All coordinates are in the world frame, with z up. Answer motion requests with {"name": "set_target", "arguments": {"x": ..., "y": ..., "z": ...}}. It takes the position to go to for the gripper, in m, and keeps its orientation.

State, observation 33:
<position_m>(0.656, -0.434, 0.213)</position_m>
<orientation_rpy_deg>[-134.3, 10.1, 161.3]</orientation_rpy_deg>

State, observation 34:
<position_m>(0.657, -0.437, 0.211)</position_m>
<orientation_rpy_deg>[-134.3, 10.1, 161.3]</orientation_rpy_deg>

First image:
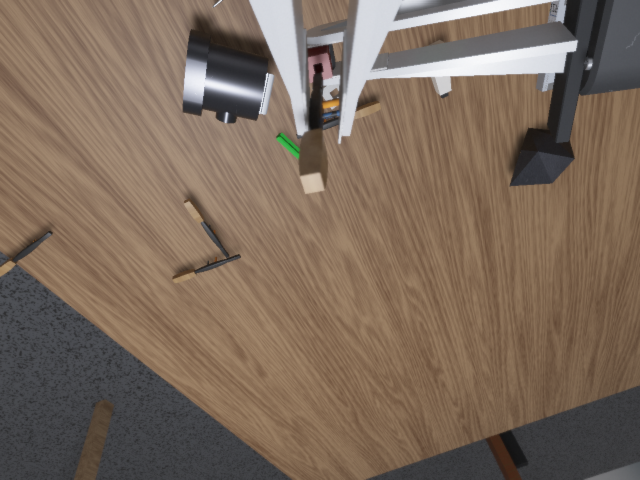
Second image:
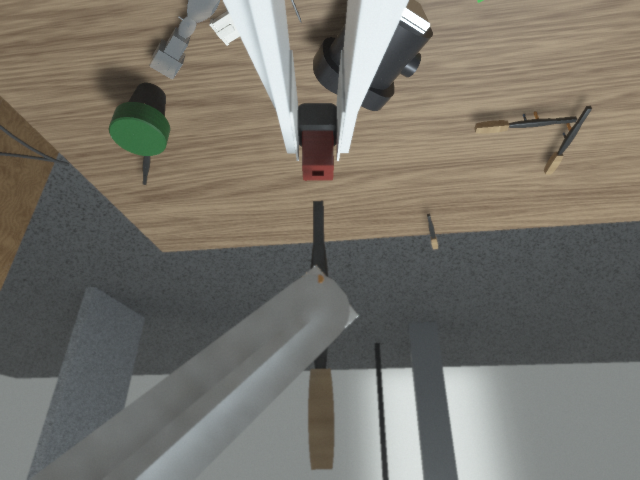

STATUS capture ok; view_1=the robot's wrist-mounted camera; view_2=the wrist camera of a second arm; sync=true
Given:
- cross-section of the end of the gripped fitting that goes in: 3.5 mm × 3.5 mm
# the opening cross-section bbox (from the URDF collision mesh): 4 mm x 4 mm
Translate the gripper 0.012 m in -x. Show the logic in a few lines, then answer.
Now at (0.657, -0.437, 0.211)
Move by (-0.012, 0.000, 0.000)
x: 0.657 - 0.012 = 0.645
y: -0.437 + 0.000 = -0.437
z: 0.211 + 0.000 = 0.211
Answer: {"name": "set_target", "arguments": {"x": 0.645, "y": -0.437, "z": 0.211}}

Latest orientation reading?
[-134.3, 10.1, 161.3]

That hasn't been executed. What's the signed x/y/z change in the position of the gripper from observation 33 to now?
(0.001, -0.003, -0.002)
